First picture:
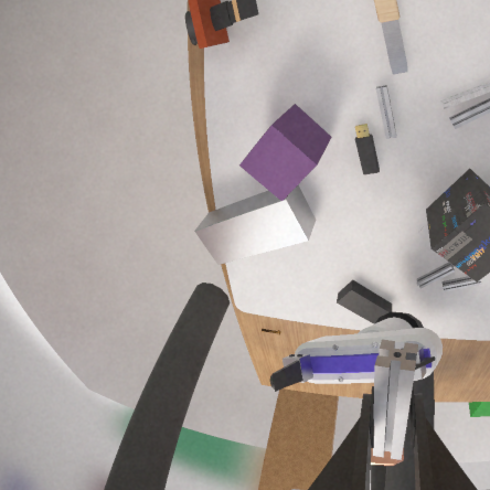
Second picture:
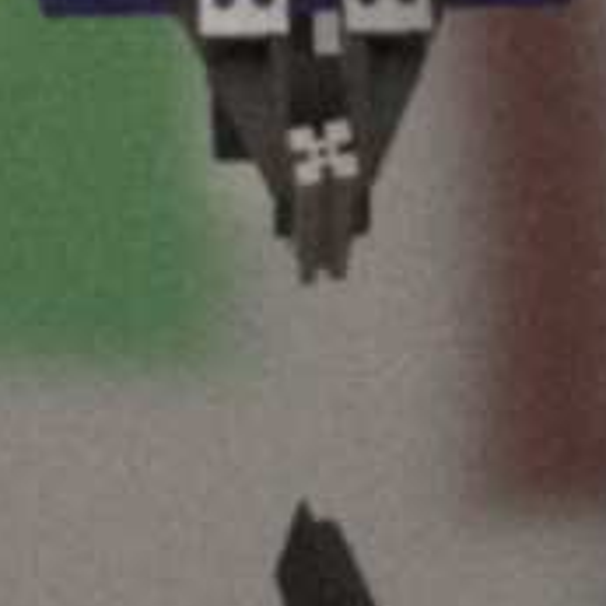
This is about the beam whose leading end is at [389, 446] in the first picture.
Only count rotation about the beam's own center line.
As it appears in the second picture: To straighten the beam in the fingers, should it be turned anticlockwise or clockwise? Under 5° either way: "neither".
Clockwise
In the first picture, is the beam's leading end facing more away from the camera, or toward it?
Away
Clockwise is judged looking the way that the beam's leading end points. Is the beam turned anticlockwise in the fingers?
No
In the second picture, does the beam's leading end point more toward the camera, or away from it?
Toward
